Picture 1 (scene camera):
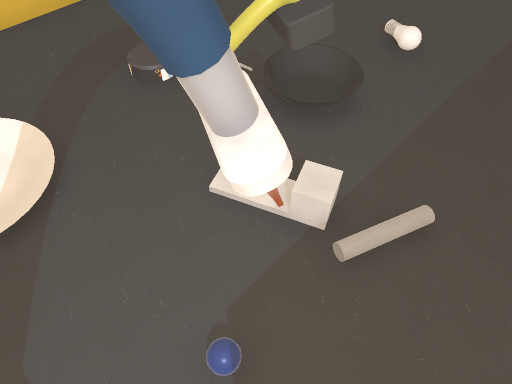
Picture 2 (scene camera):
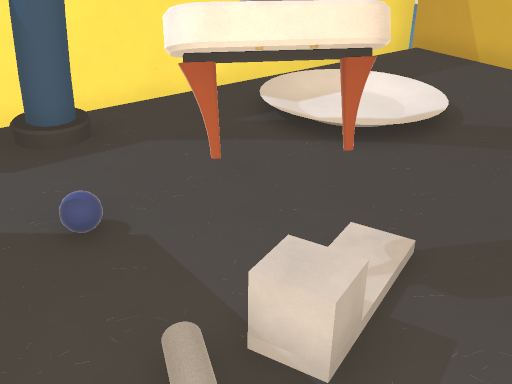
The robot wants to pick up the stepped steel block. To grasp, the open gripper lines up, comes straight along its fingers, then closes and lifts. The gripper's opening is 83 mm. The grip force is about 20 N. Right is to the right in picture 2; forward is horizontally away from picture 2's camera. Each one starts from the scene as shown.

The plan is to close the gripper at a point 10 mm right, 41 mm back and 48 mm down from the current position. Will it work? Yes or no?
No

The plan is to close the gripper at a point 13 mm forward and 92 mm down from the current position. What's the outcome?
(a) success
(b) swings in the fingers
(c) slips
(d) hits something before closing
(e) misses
d

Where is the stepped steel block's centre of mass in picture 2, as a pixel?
(324, 292)
